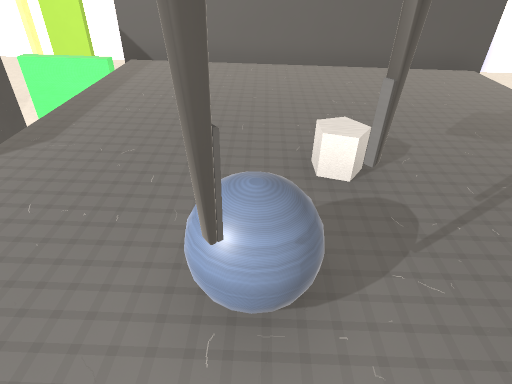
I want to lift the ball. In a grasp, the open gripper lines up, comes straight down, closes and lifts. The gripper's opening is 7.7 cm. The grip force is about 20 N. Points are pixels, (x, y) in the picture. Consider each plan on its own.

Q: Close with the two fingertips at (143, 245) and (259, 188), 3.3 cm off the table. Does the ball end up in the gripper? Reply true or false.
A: false

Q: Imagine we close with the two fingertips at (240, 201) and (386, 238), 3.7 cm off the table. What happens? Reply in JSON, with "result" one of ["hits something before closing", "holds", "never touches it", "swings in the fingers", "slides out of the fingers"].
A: {"result": "hits something before closing"}

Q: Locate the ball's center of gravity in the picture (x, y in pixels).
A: (254, 240)
